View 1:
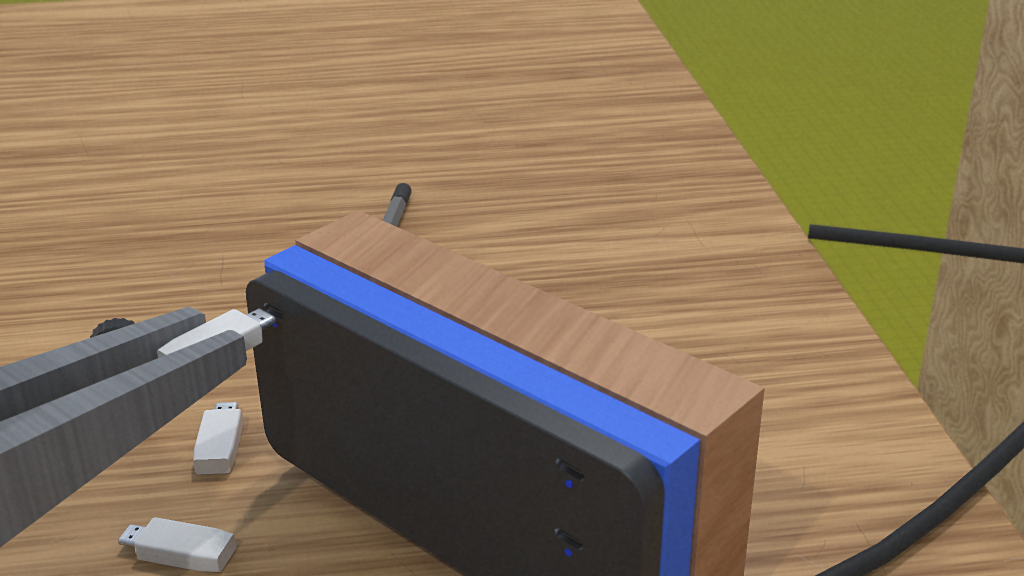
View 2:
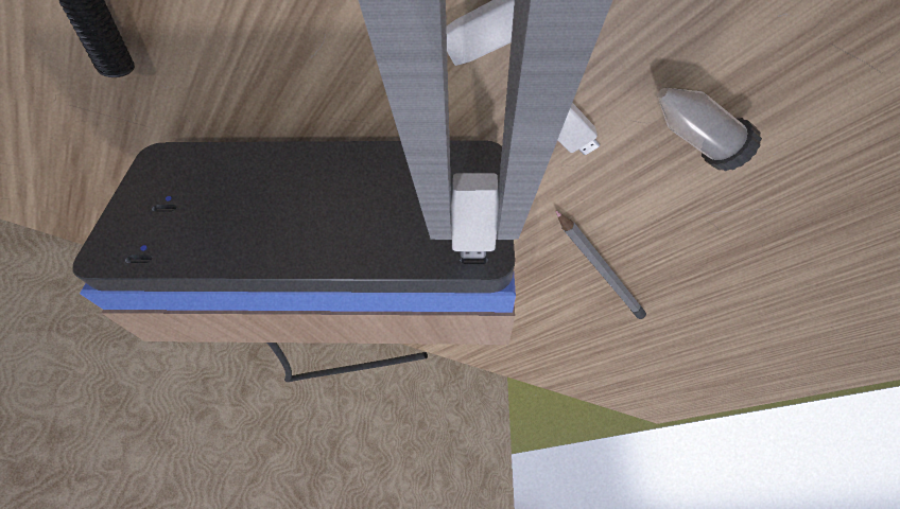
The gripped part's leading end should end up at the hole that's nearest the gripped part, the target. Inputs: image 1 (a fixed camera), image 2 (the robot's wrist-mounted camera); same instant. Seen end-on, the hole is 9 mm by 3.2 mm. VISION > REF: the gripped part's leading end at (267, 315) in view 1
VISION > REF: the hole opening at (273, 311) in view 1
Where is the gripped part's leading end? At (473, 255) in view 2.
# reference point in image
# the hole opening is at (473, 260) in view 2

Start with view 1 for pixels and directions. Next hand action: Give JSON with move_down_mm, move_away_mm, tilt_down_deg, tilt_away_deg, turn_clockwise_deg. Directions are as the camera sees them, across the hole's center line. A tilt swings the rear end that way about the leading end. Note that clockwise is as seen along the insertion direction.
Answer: {"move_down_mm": -0.3, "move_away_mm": 0.2, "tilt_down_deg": 0, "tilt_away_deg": 0, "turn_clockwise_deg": 0}

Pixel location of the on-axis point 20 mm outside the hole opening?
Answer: (218, 339)

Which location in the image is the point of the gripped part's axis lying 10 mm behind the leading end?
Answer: (240, 329)

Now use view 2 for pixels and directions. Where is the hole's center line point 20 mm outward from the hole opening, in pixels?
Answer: (475, 222)

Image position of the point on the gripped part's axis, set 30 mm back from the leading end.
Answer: (474, 192)

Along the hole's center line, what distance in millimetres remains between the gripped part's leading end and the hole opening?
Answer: 2.6 mm

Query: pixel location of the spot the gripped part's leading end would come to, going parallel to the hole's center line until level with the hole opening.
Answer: (472, 259)

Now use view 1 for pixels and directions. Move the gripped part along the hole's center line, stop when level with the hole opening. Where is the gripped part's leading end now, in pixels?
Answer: (274, 311)
